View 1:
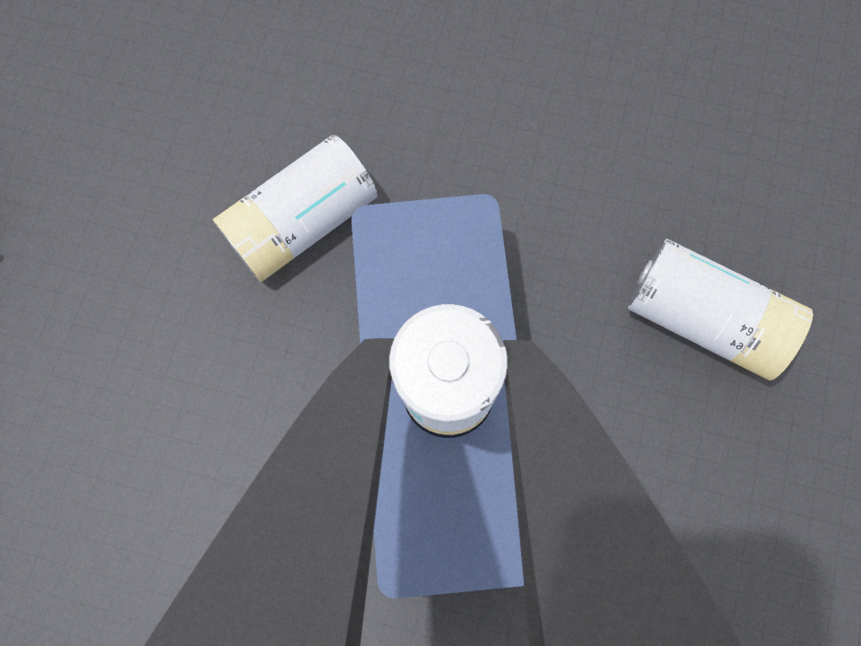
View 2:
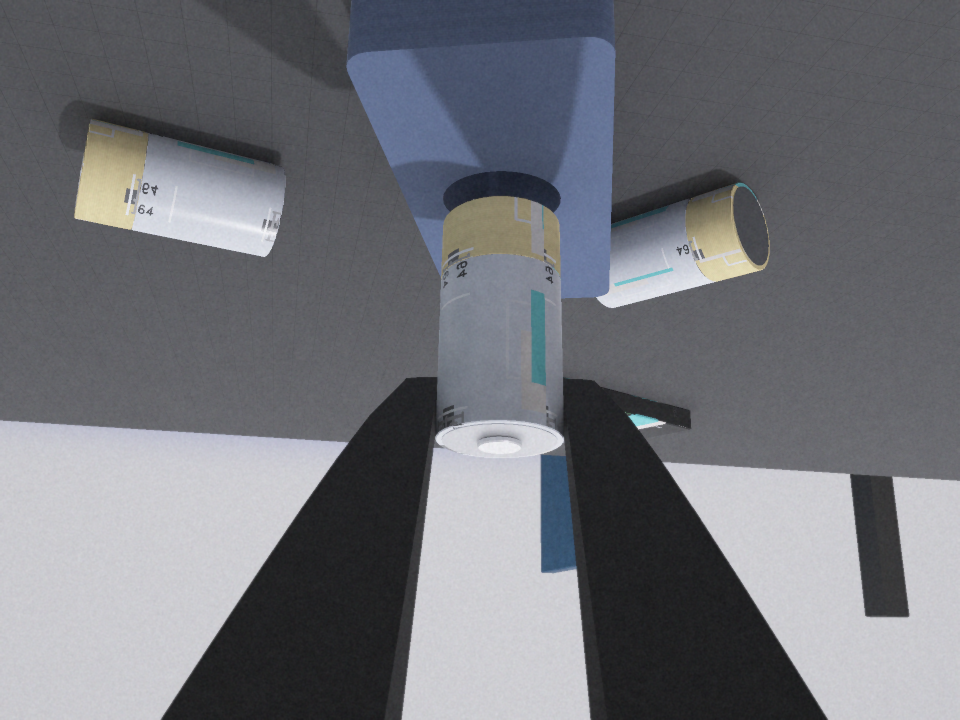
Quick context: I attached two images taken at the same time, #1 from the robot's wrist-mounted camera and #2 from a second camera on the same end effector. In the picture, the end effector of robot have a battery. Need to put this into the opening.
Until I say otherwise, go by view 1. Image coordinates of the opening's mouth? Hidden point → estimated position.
(448, 392)

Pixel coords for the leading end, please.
(448, 388)

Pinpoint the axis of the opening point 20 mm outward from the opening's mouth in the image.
(448, 377)

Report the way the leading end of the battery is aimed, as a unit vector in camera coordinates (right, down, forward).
[0.02, 0.20, 0.98]

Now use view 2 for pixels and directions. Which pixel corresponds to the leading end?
(501, 226)

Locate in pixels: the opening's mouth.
(501, 200)

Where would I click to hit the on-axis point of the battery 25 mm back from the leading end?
(500, 328)

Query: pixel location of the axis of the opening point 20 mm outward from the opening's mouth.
(500, 282)

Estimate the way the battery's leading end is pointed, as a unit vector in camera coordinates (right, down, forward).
[0.02, -0.93, 0.38]

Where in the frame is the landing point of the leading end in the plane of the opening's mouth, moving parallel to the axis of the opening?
(501, 200)

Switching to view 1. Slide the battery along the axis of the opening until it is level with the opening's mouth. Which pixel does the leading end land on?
(448, 393)

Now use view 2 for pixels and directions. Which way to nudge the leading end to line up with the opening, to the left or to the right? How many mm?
0.0 mm

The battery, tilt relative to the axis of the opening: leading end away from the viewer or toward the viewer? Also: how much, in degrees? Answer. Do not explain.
5° away

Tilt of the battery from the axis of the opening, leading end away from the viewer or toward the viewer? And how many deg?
5° away
